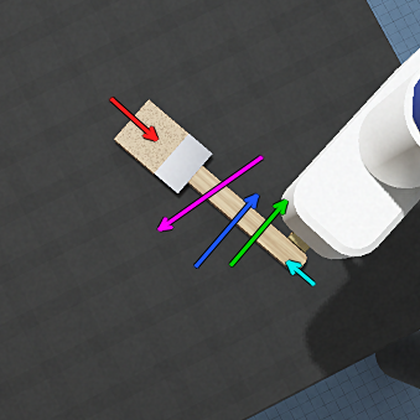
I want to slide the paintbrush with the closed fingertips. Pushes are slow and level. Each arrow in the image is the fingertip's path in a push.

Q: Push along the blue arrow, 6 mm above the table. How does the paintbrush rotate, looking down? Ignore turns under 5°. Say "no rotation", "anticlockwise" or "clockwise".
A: anticlockwise
